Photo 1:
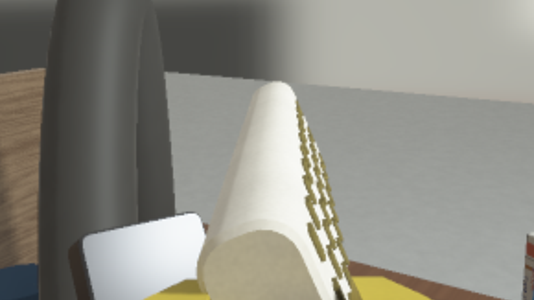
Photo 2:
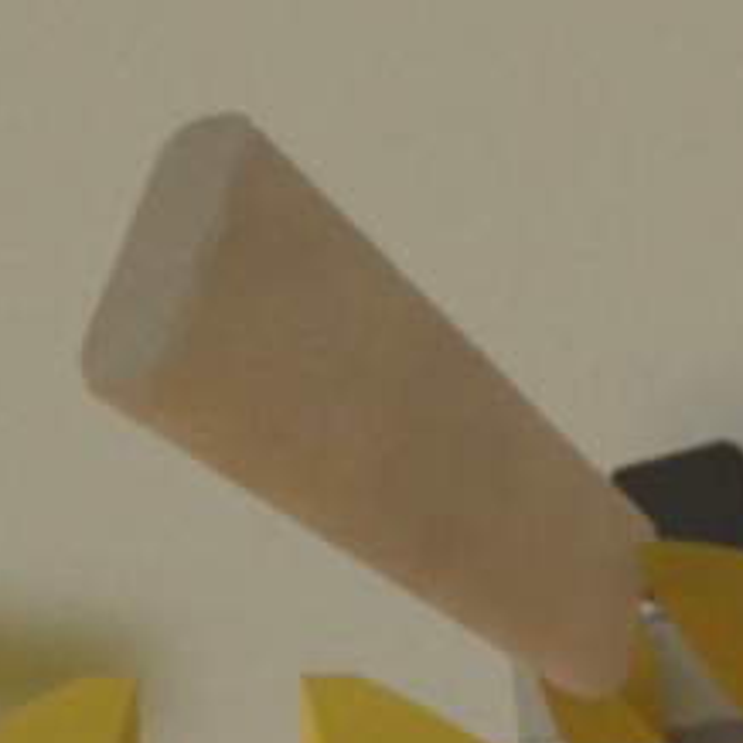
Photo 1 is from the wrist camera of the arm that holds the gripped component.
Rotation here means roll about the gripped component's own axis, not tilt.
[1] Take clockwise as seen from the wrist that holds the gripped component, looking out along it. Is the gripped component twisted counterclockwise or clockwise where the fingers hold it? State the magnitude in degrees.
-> 23° counterclockwise
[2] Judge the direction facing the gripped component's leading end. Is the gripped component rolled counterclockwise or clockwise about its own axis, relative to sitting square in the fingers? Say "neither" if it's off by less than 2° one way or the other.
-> Clockwise
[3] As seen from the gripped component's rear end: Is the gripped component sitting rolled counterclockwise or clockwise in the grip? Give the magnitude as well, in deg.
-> 23° counterclockwise
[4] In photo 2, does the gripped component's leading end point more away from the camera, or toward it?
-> Toward
